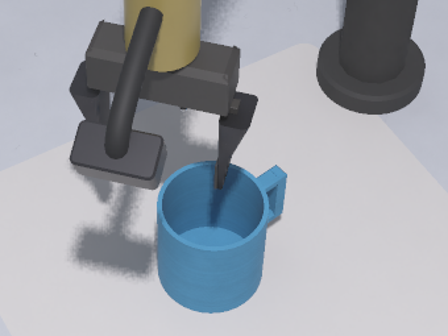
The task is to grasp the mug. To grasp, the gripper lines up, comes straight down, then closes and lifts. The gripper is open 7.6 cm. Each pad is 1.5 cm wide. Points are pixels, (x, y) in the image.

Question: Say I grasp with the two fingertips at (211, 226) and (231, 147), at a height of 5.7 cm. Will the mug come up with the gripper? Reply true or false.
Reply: true
